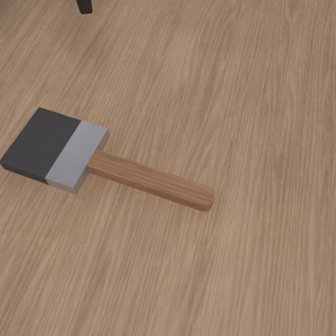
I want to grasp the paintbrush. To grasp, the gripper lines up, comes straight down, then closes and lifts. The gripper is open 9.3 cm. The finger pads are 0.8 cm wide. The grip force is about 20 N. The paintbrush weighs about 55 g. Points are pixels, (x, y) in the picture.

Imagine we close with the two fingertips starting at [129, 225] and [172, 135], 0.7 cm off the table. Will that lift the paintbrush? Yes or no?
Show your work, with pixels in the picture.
Way in: clear.
The fingers overlap it by 0.5 cm from their tips.
Width at the pads: 1.7 cm
Once gripped, the pads press on it head-on.
Weight: about 55 g
Center of mass: [88, 159], 5.9 cm horizontally from the middle of where it's gripped
The pads can hold that.
Answer: Yes
